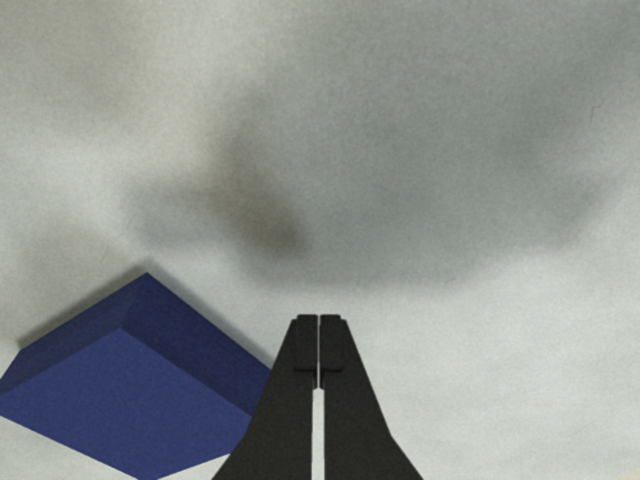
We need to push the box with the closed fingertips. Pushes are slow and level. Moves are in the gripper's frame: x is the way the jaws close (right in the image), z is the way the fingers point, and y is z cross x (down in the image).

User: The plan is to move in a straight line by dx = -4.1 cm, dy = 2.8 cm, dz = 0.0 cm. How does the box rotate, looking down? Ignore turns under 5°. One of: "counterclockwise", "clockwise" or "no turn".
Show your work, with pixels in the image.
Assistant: The push goes from [318, 324] to [185, 384].
In the image, it goes mostly left.
The center of mass is at [146, 392]. Projected to the push's height, it's at [142, 405].
The push's line passes through the center of mass.
Pushing left, through the center of mass, slides it with almost no turn.
Answer: no turn

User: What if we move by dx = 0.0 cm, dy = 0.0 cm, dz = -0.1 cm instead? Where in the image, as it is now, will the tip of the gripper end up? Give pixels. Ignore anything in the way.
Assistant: [318, 326]

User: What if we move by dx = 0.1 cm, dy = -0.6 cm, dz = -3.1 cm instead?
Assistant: [322, 427]

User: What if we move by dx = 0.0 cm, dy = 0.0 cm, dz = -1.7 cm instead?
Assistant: [318, 381]

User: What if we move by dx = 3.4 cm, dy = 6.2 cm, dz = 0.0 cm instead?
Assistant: [413, 440]
